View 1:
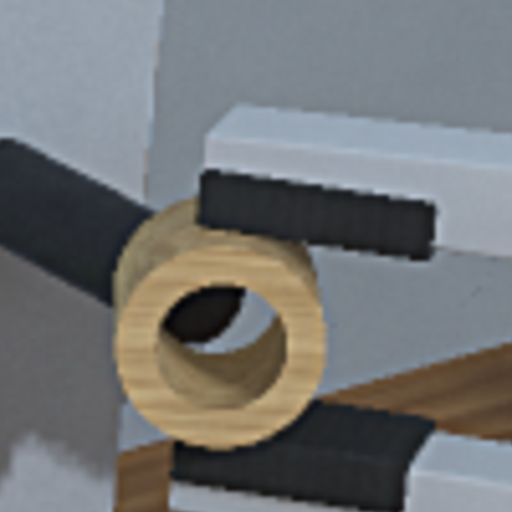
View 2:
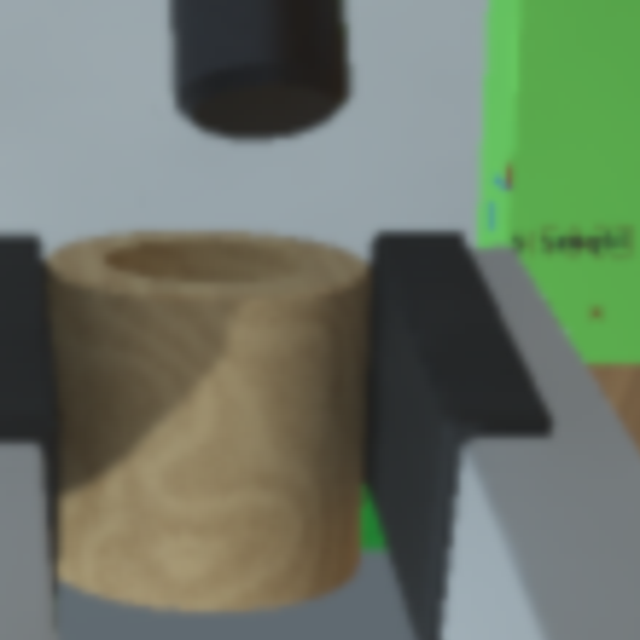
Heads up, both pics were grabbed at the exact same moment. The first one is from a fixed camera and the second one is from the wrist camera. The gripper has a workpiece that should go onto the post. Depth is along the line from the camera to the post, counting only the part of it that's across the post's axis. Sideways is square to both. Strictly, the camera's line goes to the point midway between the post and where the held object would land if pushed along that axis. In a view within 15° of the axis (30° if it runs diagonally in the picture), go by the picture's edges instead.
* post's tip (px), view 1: [205, 297]
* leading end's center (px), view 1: [216, 291]
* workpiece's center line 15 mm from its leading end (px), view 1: [219, 332]
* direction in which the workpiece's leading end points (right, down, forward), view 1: [-0.15, -0.24, 0.96]
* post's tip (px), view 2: [263, 113]
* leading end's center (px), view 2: [206, 260]
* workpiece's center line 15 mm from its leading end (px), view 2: [200, 477]
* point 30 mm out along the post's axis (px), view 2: [290, 567]
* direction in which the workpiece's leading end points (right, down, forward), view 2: [0.00, -0.98, -0.21]
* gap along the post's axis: 8.5 mm
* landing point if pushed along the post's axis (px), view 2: [200, 140]
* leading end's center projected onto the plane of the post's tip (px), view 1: [172, 268]
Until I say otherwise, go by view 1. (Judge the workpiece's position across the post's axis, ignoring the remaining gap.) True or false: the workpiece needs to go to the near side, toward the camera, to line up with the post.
False
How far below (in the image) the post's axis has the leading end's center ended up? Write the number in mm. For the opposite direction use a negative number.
-1.1
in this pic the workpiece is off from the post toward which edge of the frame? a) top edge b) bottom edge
a
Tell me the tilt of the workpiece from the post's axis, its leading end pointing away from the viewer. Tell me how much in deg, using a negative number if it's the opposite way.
29
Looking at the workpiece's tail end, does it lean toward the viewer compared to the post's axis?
yes
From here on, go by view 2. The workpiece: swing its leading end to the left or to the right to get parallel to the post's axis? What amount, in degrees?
5° left
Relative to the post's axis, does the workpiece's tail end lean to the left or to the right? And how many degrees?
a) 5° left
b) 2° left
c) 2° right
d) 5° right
a
